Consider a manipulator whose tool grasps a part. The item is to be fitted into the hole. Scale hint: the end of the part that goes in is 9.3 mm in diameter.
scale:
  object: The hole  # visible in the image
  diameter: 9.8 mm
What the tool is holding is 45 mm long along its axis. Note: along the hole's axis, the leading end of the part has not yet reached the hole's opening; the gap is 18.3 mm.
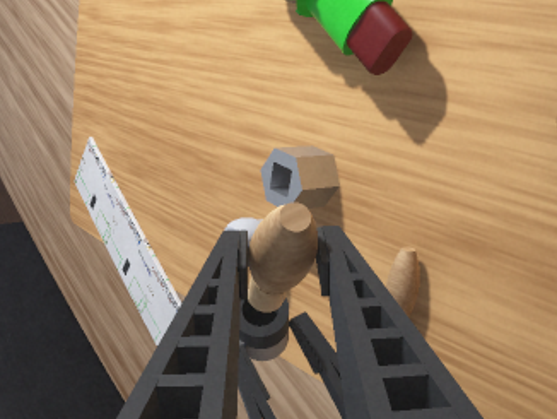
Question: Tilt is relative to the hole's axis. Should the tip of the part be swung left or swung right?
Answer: It should be swung right.
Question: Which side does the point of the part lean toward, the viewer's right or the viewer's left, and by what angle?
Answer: The viewer's left, 8°
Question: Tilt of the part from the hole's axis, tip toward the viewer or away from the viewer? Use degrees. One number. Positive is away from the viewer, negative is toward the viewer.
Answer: 3
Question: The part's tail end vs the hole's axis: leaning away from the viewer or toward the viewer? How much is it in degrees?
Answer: toward, 3°
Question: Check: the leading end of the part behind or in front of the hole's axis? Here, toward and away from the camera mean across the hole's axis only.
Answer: in front
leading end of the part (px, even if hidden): [265, 294]
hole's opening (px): [260, 309]
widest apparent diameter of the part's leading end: 36 px
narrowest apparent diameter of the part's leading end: 34 px
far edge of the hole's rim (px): [258, 292]
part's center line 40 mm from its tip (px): [291, 227]
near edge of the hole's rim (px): [261, 326]
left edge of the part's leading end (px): [247, 295]
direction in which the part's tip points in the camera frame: [-0.11, 0.45, 0.89]
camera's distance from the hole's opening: 19.4 cm
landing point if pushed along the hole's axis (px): [267, 319]
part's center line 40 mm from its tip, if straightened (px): [260, 220]
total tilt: 9°
